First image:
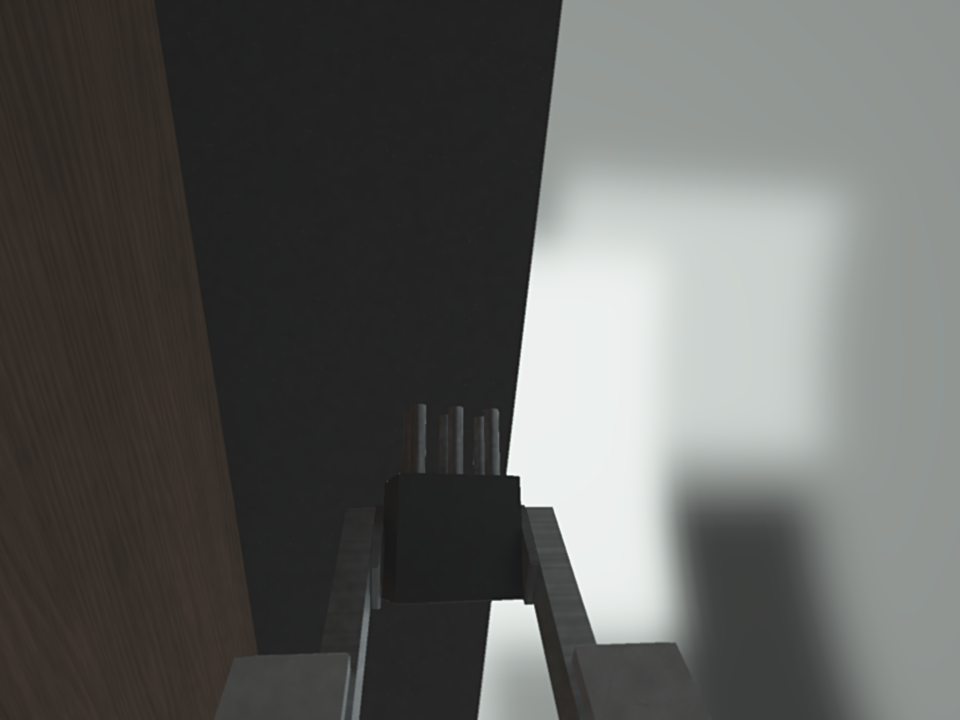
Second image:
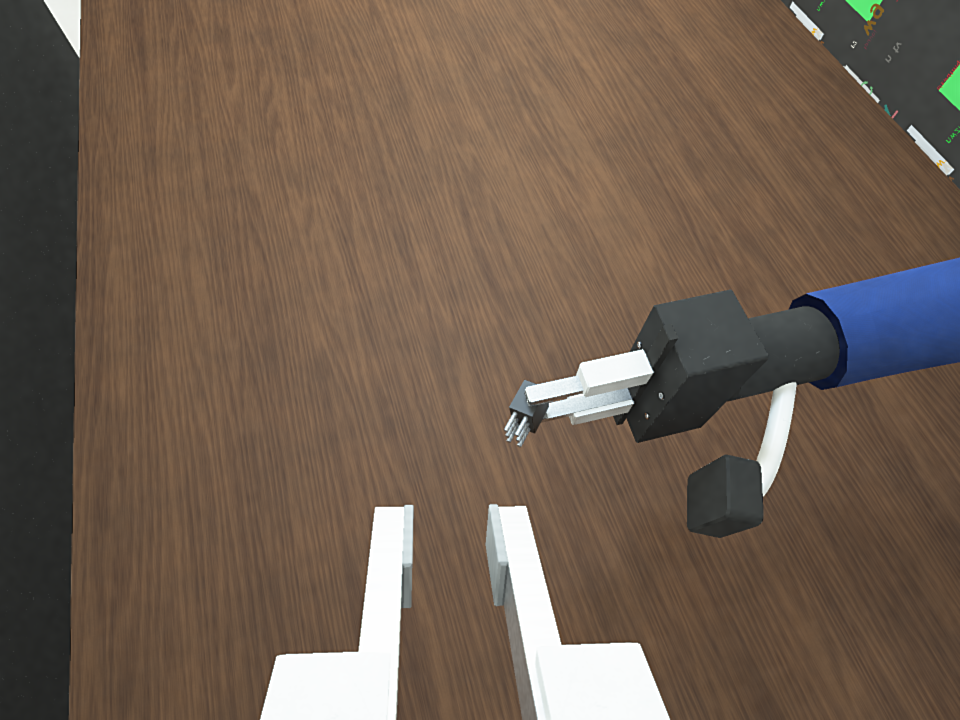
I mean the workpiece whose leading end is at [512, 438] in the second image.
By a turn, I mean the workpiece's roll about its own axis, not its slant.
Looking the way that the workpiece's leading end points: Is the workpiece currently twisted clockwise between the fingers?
Yes
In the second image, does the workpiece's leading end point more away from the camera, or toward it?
Toward
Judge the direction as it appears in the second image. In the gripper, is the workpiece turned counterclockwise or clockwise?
Counterclockwise
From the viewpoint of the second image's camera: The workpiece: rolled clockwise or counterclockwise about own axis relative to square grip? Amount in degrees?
12° counterclockwise
